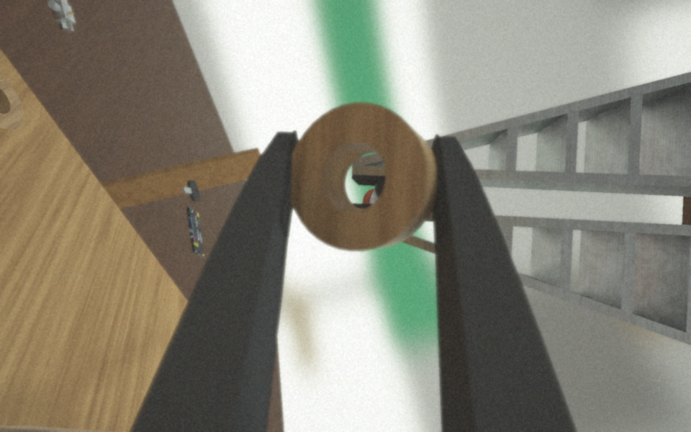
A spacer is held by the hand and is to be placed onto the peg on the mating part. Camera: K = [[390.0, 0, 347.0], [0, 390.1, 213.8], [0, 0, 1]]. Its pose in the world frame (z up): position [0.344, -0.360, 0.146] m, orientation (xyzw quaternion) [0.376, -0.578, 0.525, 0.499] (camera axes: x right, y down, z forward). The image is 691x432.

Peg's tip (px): [388, 189]
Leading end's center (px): [373, 182]
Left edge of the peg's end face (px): [375, 189]
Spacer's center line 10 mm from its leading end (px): [356, 178]
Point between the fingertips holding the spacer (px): [365, 143]
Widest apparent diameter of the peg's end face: 27 px
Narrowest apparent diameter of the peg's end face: 26 px
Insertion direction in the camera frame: [0.04, 0.02, 1.00]
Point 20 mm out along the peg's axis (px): [395, 180]
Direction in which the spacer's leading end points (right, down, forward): [0.39, 0.02, 0.92]
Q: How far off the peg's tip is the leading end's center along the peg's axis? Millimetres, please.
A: Unclear when looking along the axis: roughly 3 to 14 mm. A side view would settle it.
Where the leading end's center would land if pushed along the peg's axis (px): [372, 185]
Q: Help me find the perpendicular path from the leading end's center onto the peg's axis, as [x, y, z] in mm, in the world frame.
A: [-1.6, 0.6, 3.4]
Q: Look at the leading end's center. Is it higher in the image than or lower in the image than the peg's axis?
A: Higher
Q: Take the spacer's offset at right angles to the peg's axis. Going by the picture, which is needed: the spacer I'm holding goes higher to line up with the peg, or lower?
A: lower
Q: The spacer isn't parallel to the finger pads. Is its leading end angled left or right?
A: Right
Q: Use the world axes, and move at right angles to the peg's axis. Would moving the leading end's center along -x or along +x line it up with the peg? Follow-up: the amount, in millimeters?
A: -x, 1.6 mm
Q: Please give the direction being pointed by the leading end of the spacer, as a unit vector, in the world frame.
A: [-0.27, -0.87, 0.42]
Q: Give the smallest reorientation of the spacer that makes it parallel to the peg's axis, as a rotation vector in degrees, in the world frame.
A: [20, -4, 5]
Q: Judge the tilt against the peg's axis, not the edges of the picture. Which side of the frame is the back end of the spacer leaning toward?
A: Left
